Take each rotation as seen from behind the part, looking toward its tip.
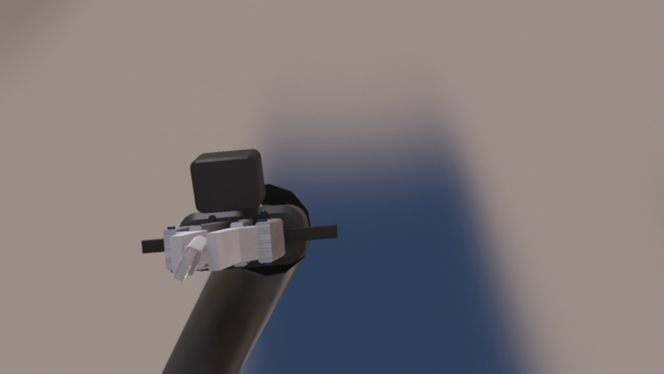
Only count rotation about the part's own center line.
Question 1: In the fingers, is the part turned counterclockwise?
Yes

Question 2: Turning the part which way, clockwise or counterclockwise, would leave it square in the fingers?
Clockwise
